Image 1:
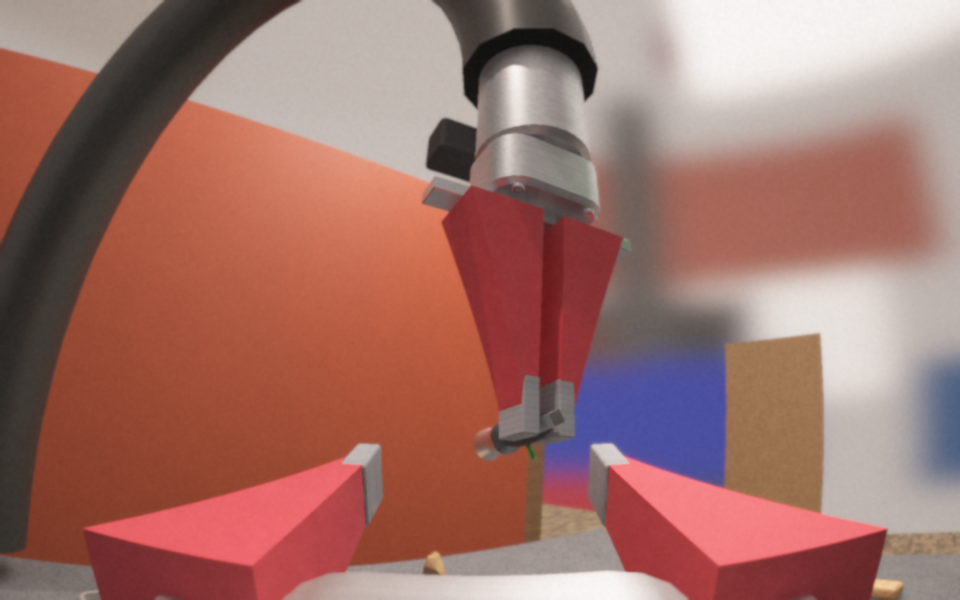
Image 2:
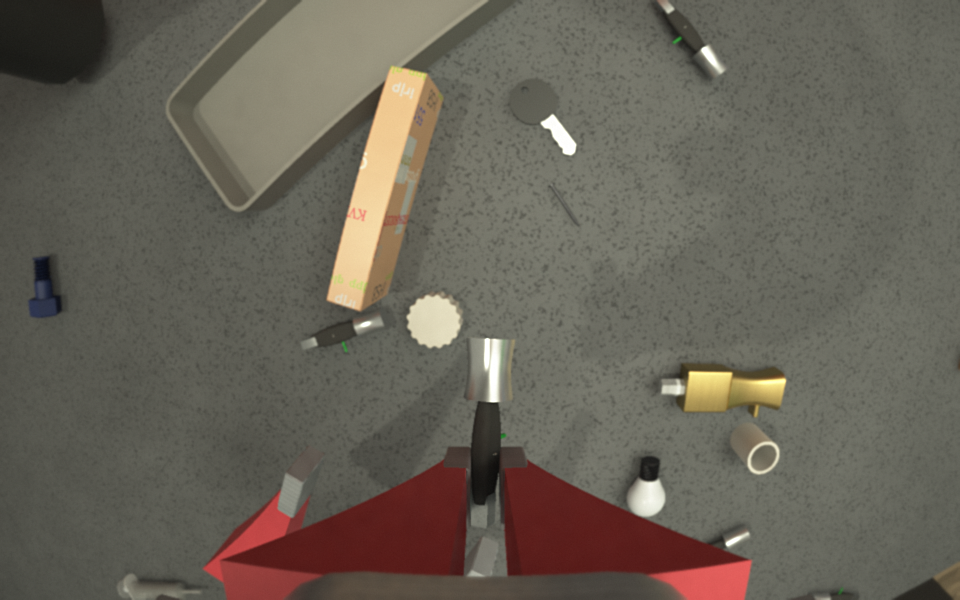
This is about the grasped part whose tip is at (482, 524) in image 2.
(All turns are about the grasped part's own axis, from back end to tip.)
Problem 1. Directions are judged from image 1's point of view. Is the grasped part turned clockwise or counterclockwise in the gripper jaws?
Counterclockwise
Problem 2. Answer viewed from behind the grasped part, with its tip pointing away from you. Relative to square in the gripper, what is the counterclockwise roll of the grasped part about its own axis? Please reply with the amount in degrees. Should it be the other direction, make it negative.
-27
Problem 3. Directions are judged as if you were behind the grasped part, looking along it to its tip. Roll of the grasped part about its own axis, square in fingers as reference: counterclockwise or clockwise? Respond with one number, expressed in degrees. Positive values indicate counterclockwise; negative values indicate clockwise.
-27
